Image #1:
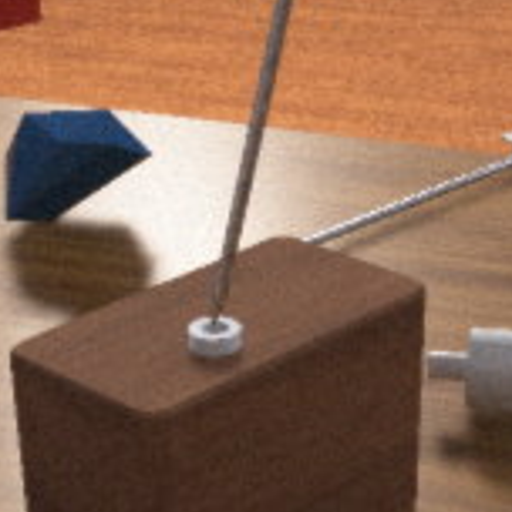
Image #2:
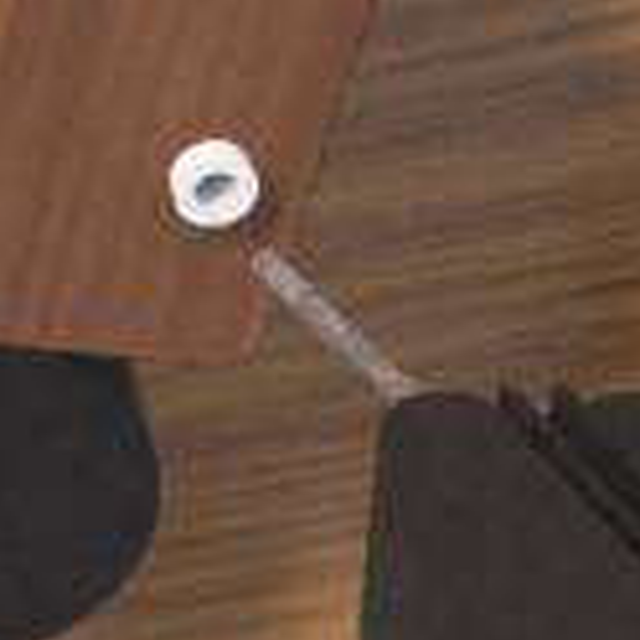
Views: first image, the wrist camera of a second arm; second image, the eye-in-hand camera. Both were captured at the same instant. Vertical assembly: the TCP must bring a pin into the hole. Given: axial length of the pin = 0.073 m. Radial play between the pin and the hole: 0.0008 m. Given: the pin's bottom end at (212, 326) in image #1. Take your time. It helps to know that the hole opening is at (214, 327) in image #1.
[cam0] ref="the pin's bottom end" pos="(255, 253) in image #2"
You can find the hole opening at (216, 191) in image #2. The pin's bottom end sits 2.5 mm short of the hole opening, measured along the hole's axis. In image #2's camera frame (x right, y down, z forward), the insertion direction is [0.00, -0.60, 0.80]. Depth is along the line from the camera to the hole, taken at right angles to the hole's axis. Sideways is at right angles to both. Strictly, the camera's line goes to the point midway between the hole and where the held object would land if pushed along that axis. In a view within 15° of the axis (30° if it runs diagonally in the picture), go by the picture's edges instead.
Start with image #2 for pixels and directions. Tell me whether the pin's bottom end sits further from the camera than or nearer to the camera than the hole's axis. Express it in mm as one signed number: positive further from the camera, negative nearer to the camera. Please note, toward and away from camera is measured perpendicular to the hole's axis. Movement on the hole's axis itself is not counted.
4.8
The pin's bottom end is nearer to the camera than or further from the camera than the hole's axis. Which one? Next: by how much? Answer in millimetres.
4.8 mm further
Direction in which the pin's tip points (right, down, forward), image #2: [-0.02, -0.27, 0.96]
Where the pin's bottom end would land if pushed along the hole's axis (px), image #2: (249, 234)
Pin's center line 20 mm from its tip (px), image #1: (251, 149)
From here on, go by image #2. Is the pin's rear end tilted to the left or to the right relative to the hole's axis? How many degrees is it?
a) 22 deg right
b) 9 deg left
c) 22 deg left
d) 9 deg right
d
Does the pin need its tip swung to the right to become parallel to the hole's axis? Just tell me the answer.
Yes
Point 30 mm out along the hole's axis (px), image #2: (299, 445)
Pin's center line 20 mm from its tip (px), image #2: (330, 324)
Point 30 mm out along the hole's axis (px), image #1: (206, 72)
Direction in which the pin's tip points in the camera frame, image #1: [-0.21, 0.92, 0.33]
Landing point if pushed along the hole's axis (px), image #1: (213, 346)
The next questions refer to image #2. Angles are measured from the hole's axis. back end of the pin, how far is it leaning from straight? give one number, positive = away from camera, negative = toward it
-19°
